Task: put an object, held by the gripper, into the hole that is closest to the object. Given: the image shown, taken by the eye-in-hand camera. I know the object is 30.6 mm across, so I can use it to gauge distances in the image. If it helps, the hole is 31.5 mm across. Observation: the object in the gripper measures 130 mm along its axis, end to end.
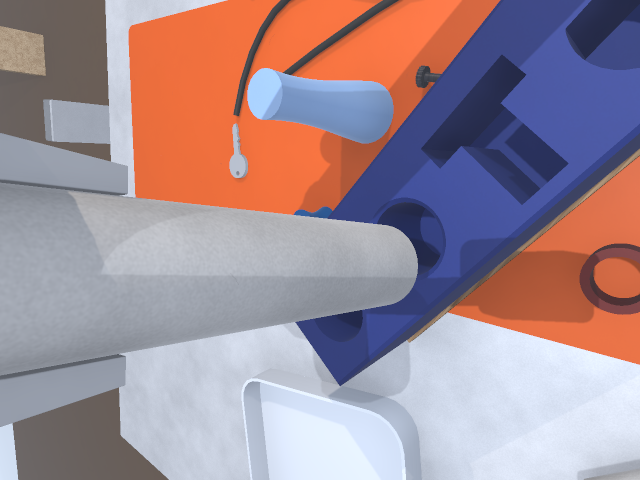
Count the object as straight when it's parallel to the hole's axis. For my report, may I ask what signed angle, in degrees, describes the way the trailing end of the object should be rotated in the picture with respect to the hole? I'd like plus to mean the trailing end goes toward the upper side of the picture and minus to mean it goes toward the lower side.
-9°
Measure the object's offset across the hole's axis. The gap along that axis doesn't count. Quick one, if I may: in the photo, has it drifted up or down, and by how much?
Down, 6.5 mm
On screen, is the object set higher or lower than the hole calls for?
lower
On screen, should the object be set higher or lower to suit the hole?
higher
